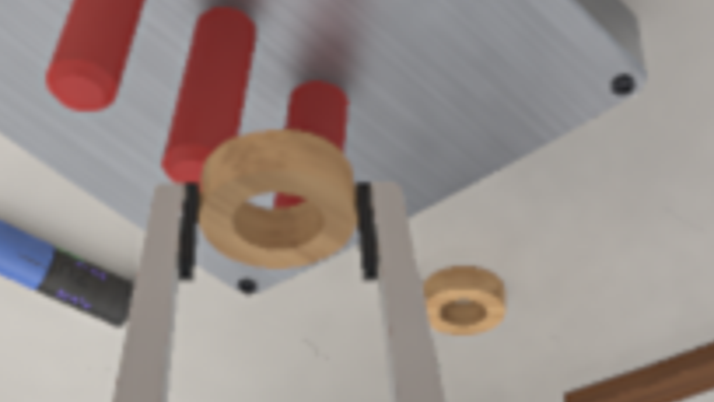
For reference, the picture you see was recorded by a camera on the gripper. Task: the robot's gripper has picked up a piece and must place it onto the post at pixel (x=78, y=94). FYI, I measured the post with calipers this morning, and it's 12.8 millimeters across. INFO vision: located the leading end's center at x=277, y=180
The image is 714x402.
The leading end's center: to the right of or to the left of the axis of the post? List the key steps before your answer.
Leading end at x=277, y=180, post at x=78, y=94
Gap along the axis ≈ 19.2 mm
Pushed straight on, it lands at x=290, y=90
Its miss has a component of 206.1 px right
Scale that way ≈ 6.04 px/mm
Offset = 206.1 / 6.04 = 34.1 mm
Answer: Right
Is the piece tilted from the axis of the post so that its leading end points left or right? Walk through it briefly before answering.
Leading end at x=277, y=180
10 mm back along its center line: x=277, y=231
If it were straight, that would be at x=269, y=231
The difference has a component of 7.5 px right
At about 6.86 px/mm, that's 7.5 / 6.86 = 1.1 mm
Its back end leans asin(1.1 / 10) = 6° that way, so its leading end points left
Answer: Left
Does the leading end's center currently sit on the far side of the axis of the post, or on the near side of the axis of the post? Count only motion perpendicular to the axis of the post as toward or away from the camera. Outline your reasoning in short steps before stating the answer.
Leading end at x=277, y=180, post at x=78, y=94
Gap along the axis ≈ 19.2 mm
Pushed straight on, it lands at x=290, y=90
Its miss has a component of 54.2 px to the near side
Scale that way ≈ 4.1 px/mm
Offset = 54.2 / 4.1 = 13.2 mm
Answer: Near side
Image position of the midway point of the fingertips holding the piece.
x=277, y=192
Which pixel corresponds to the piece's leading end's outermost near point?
x=294, y=129
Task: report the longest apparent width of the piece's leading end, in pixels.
152
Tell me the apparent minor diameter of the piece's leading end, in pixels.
99
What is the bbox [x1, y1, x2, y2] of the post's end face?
[53, 75, 103, 112]
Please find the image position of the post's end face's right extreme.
x=103, y=100
